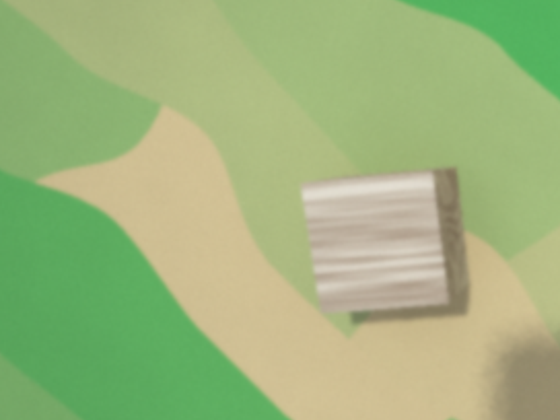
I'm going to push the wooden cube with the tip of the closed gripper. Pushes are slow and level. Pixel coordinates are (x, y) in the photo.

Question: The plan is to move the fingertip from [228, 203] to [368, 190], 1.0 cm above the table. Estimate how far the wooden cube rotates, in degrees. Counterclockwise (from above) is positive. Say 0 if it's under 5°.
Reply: -43

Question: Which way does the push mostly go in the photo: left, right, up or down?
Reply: right
